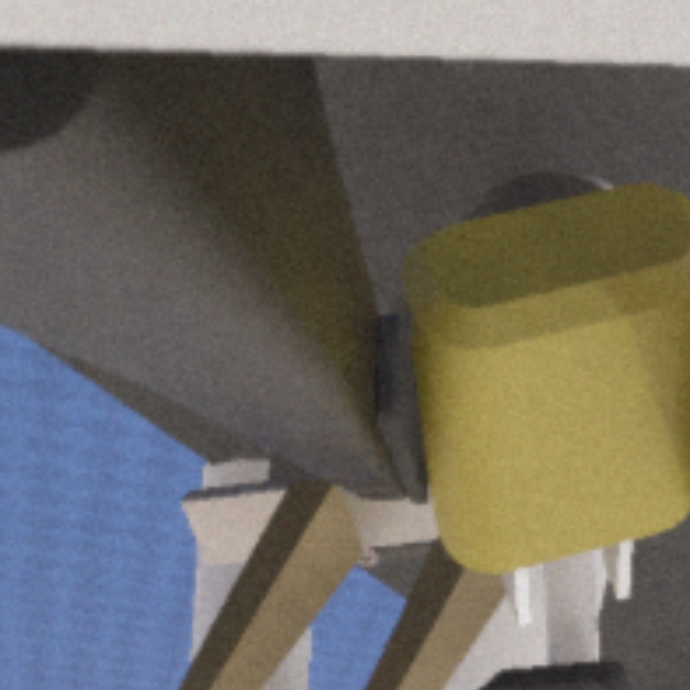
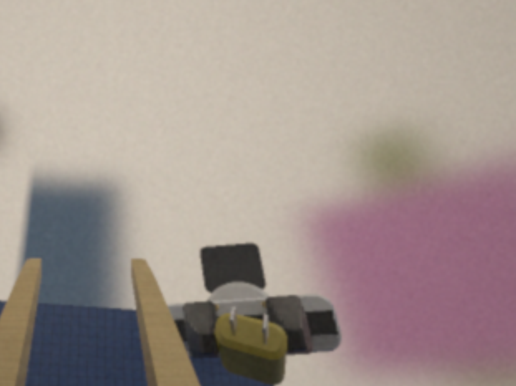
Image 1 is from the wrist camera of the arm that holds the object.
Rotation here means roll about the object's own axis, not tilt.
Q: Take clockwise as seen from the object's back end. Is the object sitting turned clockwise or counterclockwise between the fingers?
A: counterclockwise
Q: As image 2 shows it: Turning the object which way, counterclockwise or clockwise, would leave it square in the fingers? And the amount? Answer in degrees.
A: 18° counterclockwise
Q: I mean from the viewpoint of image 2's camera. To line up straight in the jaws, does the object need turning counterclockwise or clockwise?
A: counterclockwise
